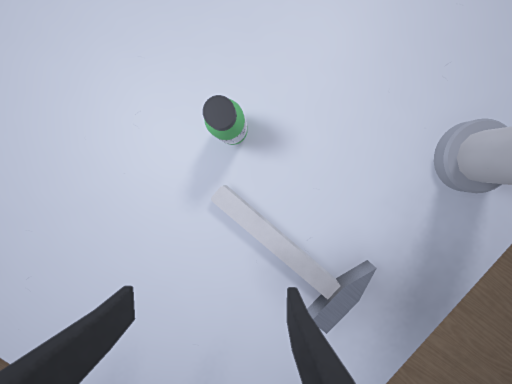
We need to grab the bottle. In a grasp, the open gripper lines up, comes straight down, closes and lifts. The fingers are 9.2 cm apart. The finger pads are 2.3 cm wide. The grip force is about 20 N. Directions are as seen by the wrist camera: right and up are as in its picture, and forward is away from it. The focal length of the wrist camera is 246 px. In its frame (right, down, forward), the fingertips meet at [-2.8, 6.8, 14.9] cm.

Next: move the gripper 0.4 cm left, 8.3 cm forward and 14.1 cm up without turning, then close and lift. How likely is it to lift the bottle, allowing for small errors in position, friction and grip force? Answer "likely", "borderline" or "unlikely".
likely

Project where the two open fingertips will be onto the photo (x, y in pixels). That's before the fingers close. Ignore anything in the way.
[173, 113] and [271, 113]

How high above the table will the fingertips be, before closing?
8.5 cm
